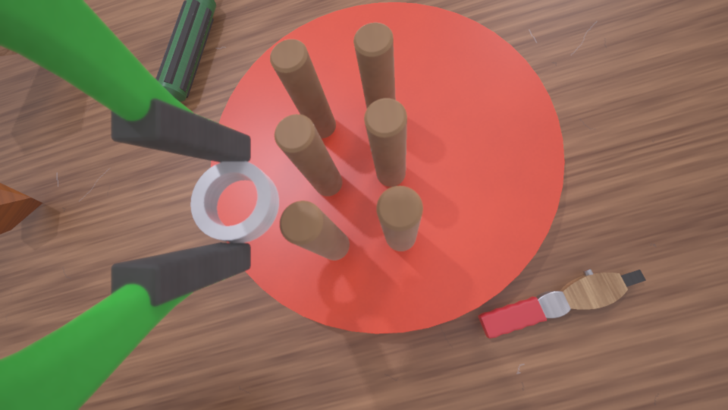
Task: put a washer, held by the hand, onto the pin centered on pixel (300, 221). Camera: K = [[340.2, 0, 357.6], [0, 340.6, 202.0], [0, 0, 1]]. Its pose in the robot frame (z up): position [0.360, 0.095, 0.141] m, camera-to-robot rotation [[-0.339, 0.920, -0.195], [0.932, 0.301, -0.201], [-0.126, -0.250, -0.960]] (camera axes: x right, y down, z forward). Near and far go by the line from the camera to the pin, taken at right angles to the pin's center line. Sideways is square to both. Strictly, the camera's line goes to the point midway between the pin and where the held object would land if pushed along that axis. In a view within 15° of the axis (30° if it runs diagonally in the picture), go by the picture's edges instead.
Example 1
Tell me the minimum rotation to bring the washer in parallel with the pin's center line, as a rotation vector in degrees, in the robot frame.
[2, 0, 0]

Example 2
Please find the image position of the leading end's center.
(242, 205)

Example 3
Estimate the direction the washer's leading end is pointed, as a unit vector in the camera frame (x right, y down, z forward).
[0.09, 0.24, 0.97]

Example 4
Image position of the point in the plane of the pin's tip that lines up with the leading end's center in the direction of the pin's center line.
(245, 206)

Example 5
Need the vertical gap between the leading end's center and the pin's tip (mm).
1.8

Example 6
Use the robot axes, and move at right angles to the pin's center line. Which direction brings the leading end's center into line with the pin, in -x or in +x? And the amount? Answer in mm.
1.0 mm -x

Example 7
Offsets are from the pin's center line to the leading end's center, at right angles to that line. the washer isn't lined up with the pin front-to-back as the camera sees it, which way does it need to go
forward, toward the camera

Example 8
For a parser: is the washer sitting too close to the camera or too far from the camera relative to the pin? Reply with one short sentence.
It is too far from the camera.

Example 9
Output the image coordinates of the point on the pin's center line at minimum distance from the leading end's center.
(298, 220)

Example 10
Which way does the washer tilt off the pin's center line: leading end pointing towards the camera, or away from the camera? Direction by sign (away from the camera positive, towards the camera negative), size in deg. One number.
+2

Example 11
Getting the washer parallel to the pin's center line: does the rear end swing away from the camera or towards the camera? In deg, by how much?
2° away
